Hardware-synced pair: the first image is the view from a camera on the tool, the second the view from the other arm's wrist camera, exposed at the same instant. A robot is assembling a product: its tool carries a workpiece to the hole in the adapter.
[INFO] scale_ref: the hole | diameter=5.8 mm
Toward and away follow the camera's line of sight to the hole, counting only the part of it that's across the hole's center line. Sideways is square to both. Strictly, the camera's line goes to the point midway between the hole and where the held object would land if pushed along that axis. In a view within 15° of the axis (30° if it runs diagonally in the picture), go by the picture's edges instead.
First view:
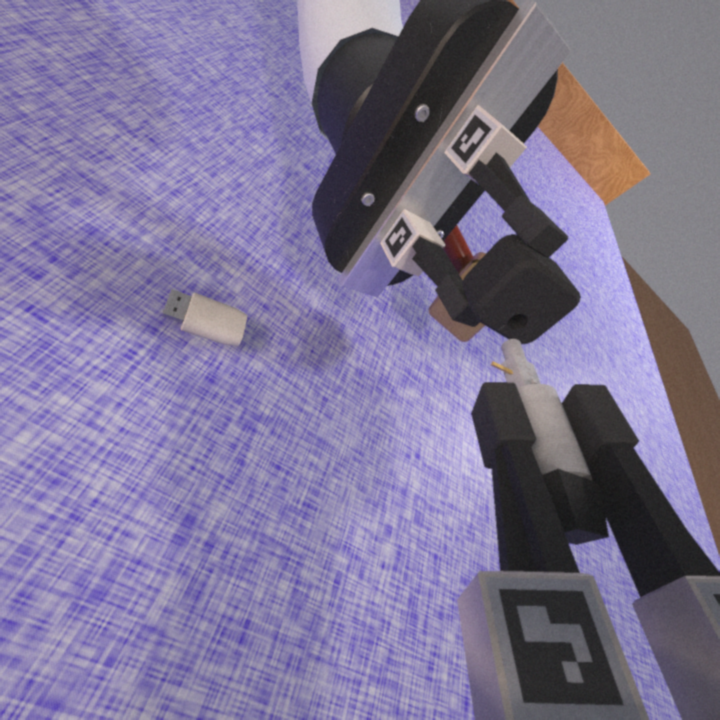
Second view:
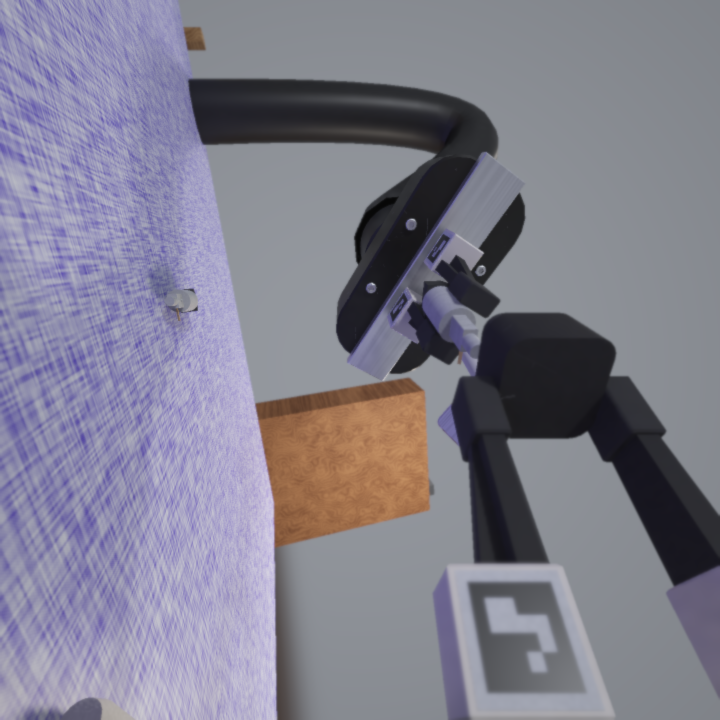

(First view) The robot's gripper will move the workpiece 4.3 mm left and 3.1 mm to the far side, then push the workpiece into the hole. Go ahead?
No. That move goes the wrong way. Tilt the workpiece's tail end 4° right and 7° to the near side, pivoting on its tip. Move the workpiece 4.3 mm right and 3.1 mm to the far side. Then push it straight in.

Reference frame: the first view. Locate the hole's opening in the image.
(517, 322)

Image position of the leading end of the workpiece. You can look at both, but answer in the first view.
(510, 345)

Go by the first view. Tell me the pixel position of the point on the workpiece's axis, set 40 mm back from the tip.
(560, 489)

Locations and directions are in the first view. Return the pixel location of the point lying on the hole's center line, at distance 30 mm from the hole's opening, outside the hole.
(555, 397)

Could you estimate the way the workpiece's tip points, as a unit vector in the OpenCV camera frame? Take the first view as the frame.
[0.00, -0.77, 0.64]

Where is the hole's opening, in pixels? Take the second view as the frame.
(502, 352)

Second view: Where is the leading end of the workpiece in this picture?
(477, 351)

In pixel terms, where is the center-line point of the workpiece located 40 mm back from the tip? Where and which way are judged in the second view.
(437, 301)

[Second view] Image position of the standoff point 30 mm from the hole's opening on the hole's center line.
(471, 315)

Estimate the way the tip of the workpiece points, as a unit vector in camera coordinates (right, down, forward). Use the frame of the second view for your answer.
[0.11, 0.51, -0.86]

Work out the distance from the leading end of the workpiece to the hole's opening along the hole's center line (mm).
10.9 mm

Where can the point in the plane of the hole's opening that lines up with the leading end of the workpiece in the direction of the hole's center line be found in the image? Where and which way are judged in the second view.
(489, 368)

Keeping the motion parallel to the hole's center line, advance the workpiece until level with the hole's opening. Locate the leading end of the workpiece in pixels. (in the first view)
(500, 321)
